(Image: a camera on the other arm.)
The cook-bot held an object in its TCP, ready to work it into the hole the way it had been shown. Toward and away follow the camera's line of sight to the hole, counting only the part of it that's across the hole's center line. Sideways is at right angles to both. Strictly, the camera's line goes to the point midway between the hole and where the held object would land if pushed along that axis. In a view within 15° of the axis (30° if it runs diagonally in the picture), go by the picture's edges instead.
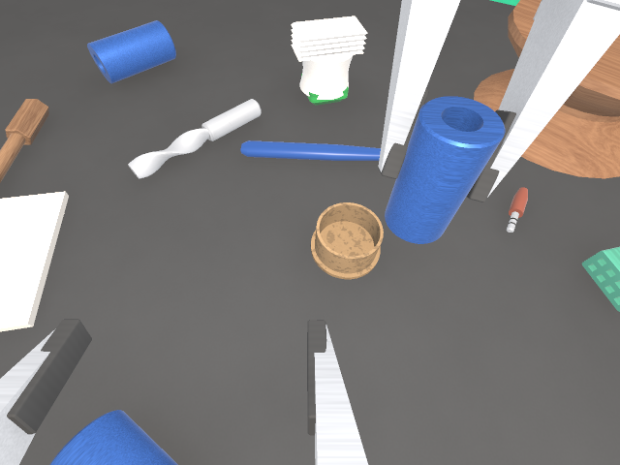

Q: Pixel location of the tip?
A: (414, 219)

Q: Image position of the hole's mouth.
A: (349, 229)

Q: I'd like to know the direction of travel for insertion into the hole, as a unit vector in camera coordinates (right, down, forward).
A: [-0.03, 0.55, 0.84]

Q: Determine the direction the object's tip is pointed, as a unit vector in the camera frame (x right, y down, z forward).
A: [-0.02, 0.59, 0.81]

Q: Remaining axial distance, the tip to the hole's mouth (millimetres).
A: 10.6 mm

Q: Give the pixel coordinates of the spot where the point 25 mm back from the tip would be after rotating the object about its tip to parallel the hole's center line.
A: (434, 182)

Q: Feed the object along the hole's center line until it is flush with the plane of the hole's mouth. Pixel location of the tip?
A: (407, 231)

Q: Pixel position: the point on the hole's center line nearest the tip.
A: (353, 216)

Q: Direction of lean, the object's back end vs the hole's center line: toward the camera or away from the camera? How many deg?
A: 2° away
